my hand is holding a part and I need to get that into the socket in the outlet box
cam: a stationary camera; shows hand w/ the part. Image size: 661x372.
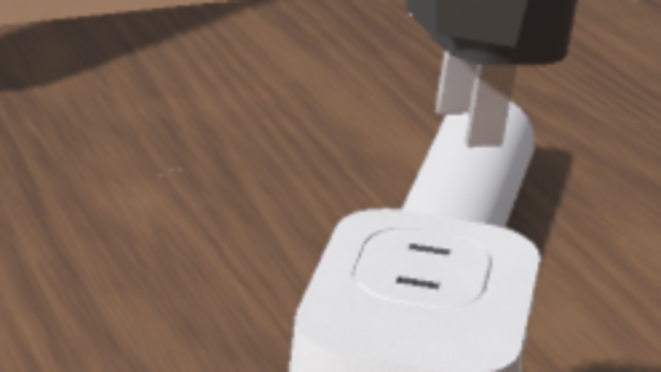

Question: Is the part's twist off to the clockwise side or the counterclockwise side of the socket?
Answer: counterclockwise
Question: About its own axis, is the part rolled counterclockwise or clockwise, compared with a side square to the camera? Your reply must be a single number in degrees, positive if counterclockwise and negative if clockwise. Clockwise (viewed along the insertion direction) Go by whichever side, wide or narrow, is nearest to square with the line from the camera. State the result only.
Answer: 26
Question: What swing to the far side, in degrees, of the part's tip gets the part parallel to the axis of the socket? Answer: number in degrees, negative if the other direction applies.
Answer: -1
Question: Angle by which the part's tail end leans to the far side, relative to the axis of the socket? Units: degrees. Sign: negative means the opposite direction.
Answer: -1
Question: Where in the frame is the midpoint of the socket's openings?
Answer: x=423, y=265
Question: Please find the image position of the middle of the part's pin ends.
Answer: x=468, y=129
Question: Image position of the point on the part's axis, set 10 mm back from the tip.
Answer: x=477, y=74
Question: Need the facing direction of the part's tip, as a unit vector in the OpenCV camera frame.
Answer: [-0.18, 0.93, 0.31]
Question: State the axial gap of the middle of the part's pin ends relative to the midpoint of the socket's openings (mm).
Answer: 25.7 mm
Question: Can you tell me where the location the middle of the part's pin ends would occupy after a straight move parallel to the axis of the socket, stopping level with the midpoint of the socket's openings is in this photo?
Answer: x=448, y=268
